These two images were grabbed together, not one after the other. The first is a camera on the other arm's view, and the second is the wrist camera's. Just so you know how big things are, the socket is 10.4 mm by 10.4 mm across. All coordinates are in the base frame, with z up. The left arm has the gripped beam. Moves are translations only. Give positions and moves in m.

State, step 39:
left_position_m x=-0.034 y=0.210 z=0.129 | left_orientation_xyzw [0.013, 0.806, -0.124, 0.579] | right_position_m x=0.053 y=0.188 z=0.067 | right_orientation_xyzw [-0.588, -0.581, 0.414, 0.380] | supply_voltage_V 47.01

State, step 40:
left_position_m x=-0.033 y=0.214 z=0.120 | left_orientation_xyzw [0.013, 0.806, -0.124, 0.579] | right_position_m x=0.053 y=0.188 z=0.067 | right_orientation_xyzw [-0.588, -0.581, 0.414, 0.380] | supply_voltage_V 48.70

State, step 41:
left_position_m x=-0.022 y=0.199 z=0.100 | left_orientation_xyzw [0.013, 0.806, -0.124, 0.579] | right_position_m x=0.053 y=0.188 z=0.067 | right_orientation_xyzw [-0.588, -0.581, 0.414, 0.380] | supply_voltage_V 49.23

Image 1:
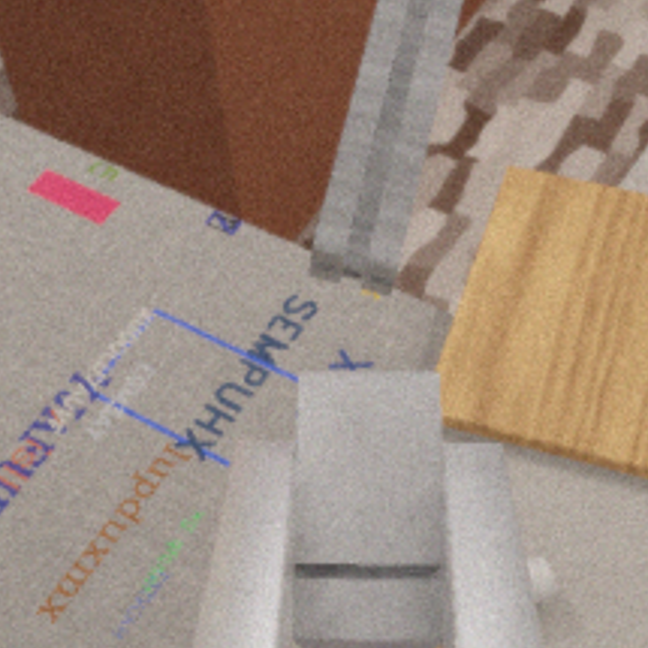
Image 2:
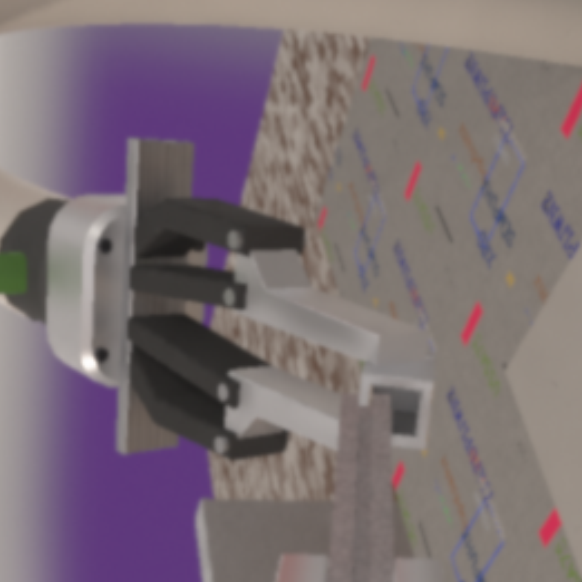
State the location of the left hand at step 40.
x=-0.033 y=0.214 z=0.120
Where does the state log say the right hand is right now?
x=0.053 y=0.188 z=0.067
